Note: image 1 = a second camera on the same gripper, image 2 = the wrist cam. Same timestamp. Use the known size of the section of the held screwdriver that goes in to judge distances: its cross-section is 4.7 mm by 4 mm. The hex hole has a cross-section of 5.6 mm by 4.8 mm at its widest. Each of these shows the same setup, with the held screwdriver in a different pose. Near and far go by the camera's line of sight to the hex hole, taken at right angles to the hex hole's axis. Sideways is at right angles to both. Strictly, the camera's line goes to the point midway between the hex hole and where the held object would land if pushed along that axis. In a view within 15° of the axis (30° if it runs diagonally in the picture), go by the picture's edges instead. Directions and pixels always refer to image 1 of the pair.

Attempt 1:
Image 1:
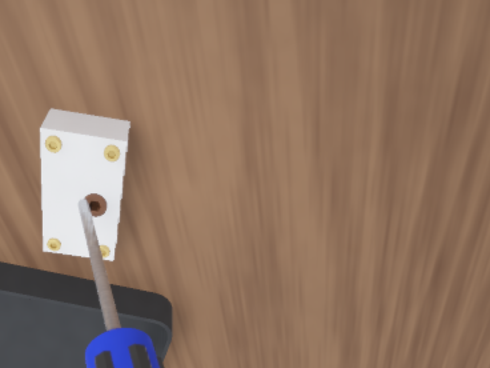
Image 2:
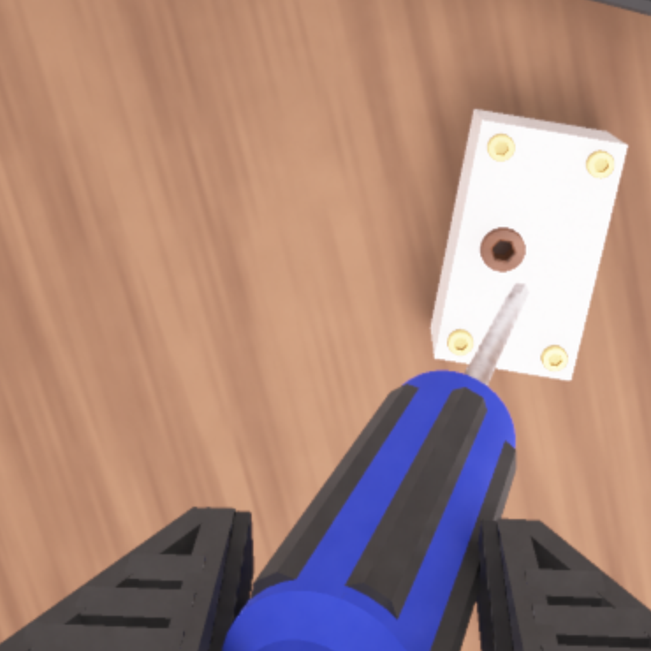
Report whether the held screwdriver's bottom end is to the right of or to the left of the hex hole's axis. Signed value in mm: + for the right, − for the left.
-5.2
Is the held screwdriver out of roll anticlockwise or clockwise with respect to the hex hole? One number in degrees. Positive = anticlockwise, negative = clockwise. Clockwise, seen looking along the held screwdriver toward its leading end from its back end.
5.8
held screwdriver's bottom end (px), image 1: (82, 203)
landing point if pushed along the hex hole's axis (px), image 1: (85, 192)

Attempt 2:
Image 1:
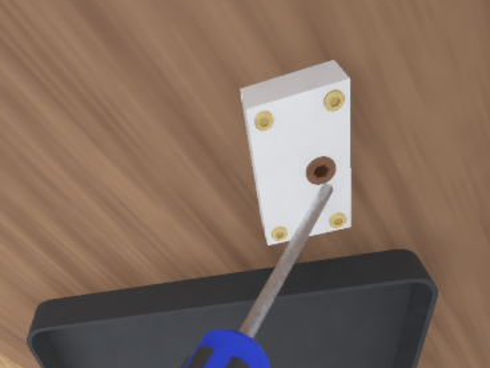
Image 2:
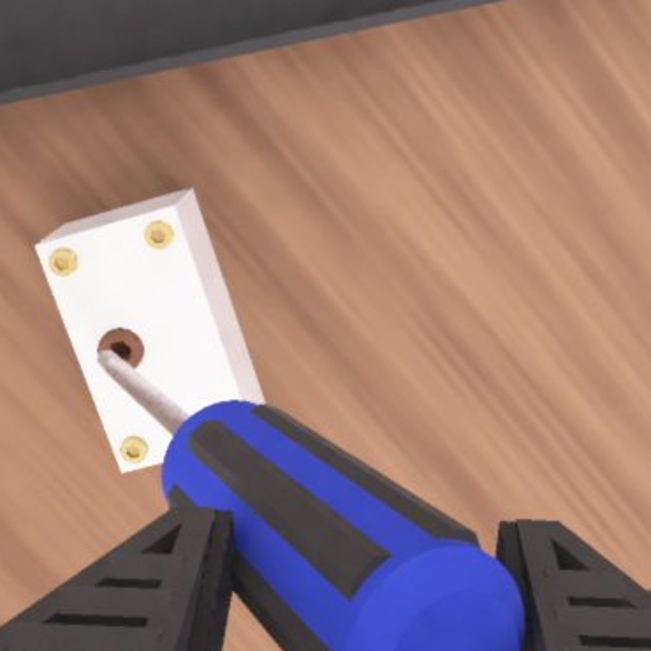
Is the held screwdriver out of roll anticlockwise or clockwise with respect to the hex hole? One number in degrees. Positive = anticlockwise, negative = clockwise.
-17.7
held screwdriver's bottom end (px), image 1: (327, 188)
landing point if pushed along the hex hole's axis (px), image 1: (322, 176)

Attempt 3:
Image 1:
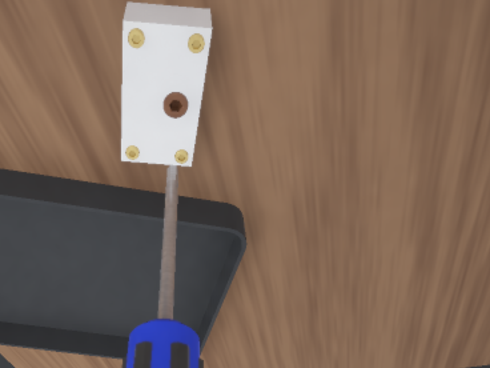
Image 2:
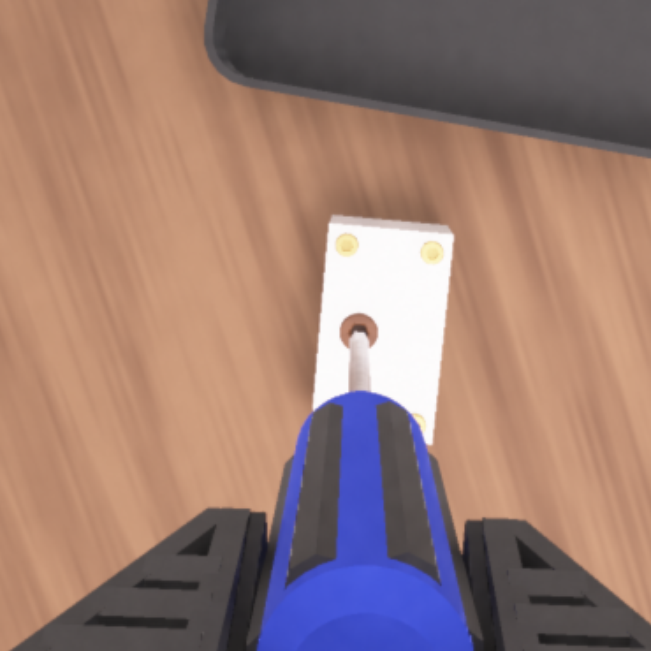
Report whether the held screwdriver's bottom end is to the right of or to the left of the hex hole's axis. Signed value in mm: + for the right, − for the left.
-0.4
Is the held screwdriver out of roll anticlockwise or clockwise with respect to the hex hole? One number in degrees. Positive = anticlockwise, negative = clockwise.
-0.9
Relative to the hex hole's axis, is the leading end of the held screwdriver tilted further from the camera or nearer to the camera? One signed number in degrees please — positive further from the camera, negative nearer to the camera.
-1.8
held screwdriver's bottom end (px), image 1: (173, 168)
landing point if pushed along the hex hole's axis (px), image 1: (174, 122)

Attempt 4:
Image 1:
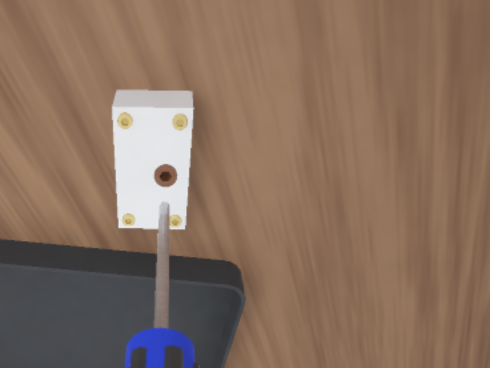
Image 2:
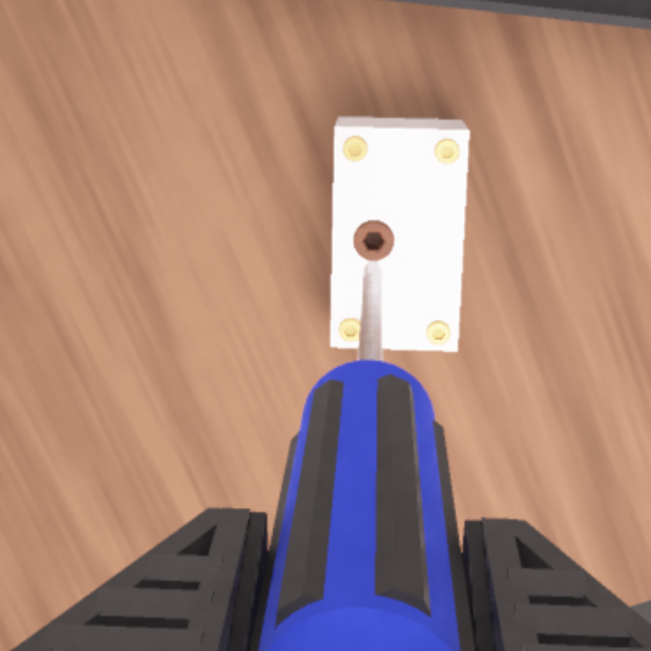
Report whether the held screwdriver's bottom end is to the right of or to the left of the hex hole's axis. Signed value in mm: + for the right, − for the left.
0.0
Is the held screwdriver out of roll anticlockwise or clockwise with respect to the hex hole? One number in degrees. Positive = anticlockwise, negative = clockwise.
0.0
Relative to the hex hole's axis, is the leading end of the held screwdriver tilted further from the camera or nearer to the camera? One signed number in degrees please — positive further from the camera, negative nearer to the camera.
0.0
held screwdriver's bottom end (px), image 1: (164, 205)
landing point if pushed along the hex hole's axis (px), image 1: (165, 177)

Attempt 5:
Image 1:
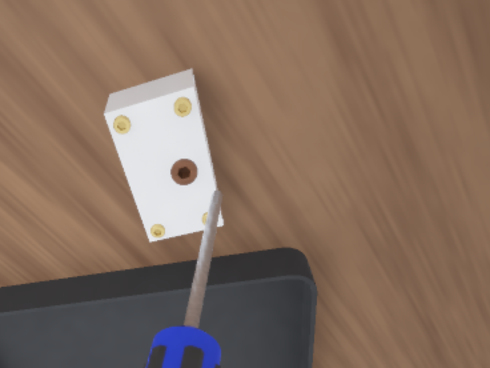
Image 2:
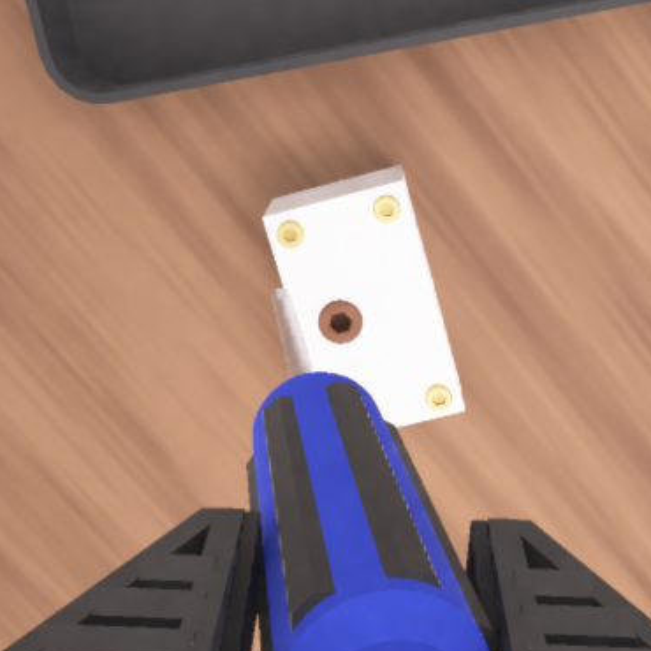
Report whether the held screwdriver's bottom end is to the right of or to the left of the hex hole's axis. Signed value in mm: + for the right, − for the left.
12.9
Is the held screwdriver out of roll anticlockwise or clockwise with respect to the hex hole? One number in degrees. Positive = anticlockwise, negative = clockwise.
-10.7
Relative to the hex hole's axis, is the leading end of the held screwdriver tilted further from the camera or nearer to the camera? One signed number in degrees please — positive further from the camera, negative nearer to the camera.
-1.8
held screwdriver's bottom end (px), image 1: (217, 194)
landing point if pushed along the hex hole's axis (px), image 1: (216, 191)

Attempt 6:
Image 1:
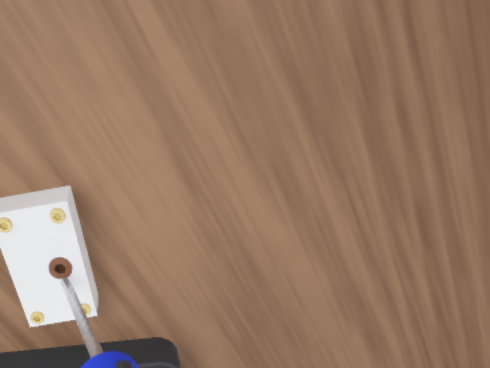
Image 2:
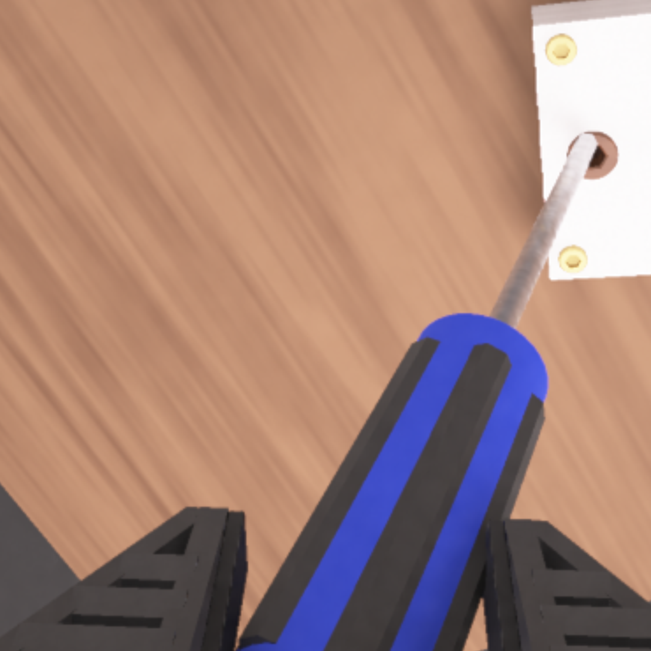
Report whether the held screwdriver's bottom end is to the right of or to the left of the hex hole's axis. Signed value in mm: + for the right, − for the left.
3.2
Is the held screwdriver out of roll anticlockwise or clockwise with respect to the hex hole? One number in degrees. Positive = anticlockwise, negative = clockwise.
-7.2
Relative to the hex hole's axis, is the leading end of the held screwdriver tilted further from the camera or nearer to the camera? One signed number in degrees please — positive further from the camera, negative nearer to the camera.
9.9
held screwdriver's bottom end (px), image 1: (65, 281)
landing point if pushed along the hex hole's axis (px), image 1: (65, 278)
